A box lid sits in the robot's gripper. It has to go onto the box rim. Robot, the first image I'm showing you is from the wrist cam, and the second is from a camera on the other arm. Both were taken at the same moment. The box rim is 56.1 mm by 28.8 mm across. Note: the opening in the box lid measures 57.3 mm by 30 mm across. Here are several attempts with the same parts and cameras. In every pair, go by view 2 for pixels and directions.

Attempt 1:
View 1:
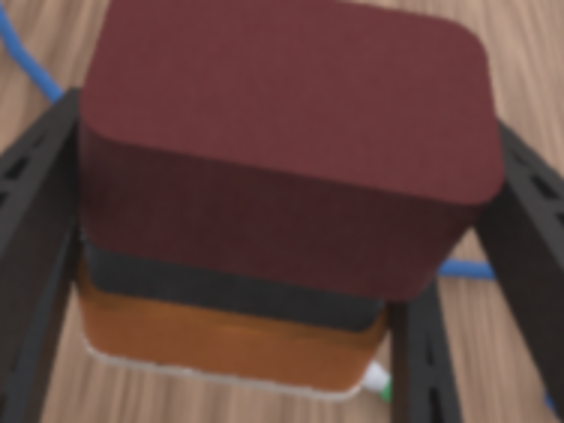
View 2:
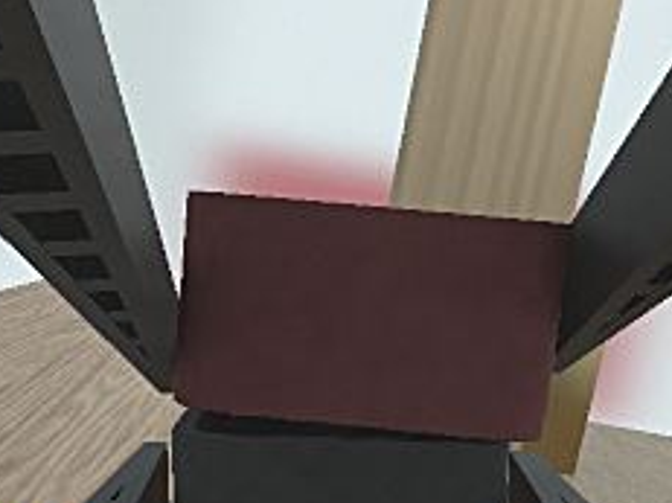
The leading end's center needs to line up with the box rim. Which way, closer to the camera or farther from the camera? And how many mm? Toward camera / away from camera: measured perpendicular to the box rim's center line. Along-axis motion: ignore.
0 mm
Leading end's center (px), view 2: (352, 401)
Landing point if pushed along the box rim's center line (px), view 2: (352, 416)

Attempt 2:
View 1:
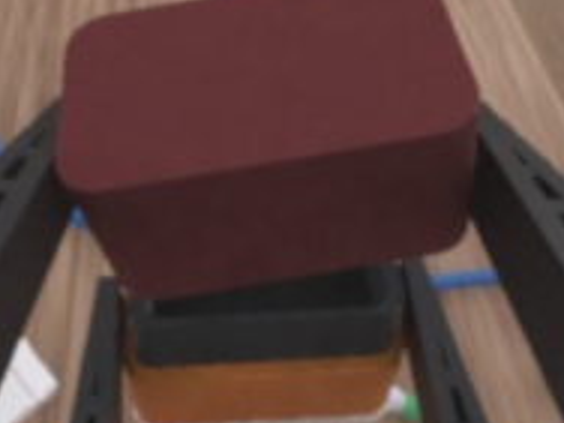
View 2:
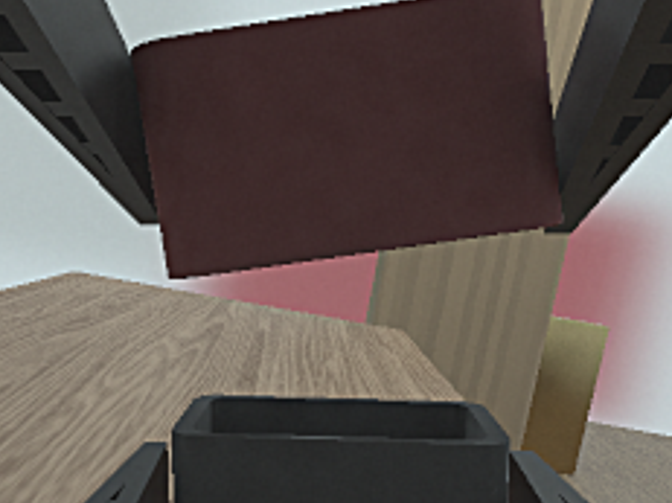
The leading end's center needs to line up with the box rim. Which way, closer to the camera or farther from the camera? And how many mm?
4 mm farther
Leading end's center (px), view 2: (357, 247)
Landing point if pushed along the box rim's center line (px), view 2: (353, 423)
